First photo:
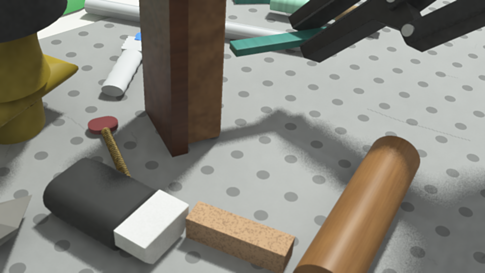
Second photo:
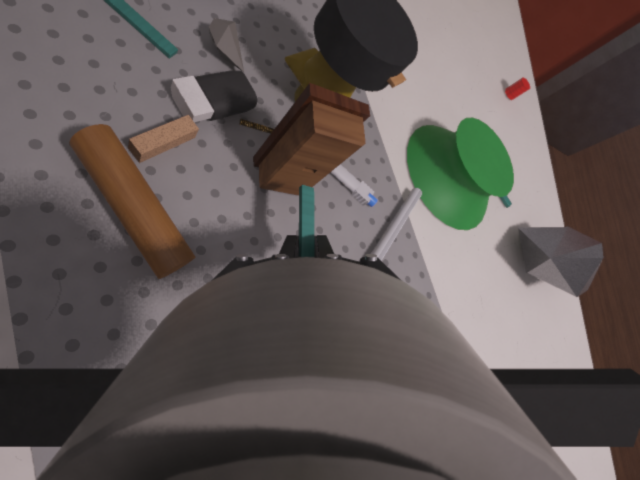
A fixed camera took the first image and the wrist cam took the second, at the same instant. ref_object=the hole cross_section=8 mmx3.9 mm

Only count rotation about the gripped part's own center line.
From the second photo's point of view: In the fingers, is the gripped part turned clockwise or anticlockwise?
clockwise
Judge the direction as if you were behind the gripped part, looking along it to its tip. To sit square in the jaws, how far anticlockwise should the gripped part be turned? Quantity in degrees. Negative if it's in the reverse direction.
31
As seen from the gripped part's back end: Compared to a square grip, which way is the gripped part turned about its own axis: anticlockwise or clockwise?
clockwise
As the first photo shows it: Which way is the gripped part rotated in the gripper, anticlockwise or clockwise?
anticlockwise
